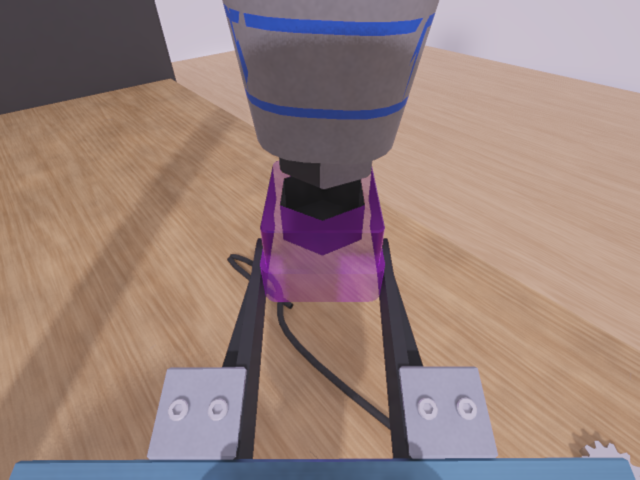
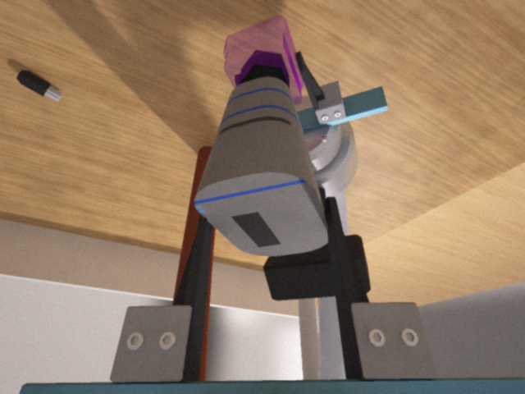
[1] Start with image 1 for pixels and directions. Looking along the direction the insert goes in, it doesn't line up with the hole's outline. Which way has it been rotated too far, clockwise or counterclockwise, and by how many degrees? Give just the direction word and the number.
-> clockwise 3

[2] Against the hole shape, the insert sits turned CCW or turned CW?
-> CW

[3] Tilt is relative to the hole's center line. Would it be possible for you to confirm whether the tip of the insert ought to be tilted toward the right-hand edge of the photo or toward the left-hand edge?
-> It ought to be tilted toward the right-hand edge.

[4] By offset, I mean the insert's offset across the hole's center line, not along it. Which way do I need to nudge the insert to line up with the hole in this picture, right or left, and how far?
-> Left, 0.9 mm

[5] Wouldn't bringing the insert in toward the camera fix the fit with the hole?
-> No

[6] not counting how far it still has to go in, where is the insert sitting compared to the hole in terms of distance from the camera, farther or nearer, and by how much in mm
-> nearer, 1.7 mm
